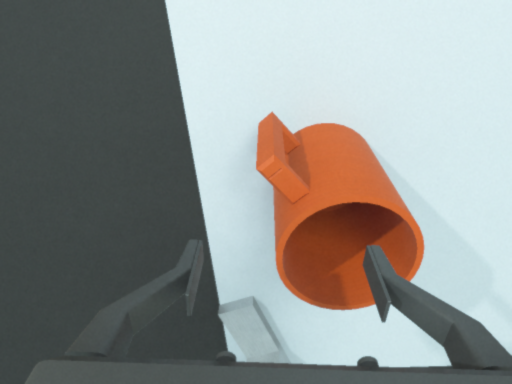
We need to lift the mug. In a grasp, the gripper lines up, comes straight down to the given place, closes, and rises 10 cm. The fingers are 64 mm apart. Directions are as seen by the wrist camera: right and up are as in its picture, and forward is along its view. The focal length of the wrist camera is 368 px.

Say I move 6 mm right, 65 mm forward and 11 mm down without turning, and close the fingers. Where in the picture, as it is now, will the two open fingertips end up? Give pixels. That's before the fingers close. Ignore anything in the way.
[229, 252] and [340, 255]

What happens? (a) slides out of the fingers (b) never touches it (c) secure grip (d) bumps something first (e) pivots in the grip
c
